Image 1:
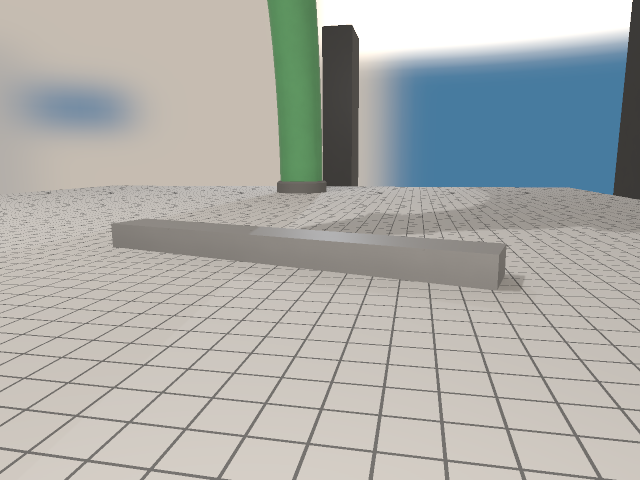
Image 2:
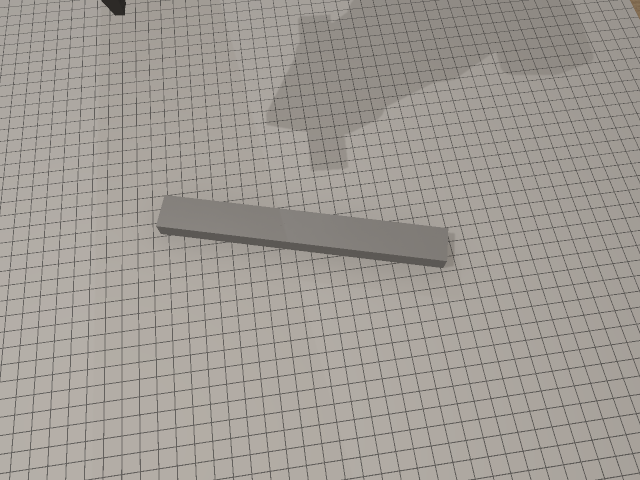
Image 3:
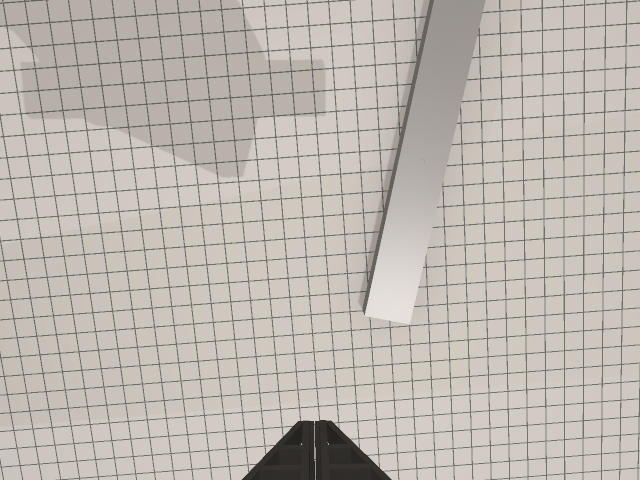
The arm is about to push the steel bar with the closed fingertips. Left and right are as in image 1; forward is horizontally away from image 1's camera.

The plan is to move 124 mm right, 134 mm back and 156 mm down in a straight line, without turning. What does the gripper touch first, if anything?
Nothing
